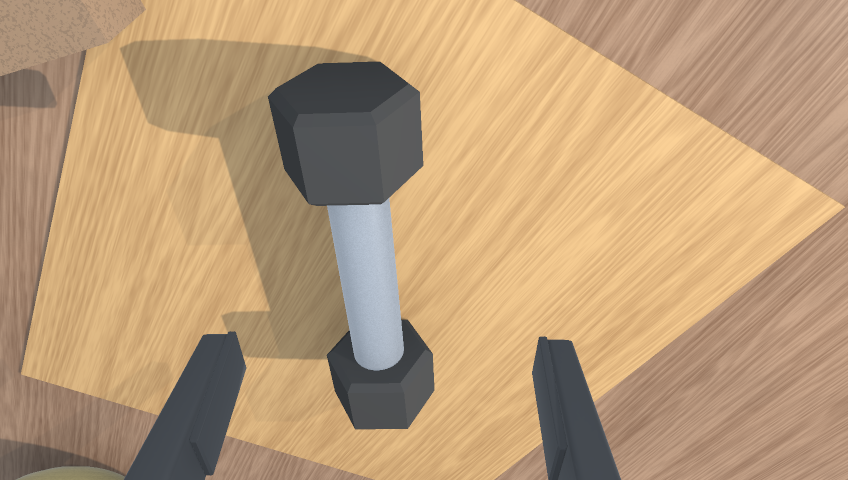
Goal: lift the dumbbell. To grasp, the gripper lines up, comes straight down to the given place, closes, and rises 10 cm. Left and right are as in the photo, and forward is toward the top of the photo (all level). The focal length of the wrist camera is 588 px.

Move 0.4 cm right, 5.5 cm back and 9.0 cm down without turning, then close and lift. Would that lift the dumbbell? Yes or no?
Yes

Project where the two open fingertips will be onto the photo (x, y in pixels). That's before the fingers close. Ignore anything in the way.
(331, 269) and (502, 272)

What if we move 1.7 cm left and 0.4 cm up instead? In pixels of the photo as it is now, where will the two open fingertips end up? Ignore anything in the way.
(168, 360) and (467, 365)

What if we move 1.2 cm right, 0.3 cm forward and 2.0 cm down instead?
(303, 283) and (572, 288)

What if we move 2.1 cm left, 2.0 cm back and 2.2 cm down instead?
(205, 334) and (448, 338)

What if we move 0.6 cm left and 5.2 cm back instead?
(256, 459) and (495, 463)

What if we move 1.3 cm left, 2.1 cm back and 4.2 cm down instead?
(248, 289) and (472, 293)

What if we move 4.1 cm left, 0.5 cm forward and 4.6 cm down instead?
(144, 220) and (382, 223)

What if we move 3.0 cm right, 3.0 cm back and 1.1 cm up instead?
(367, 455) and (640, 460)
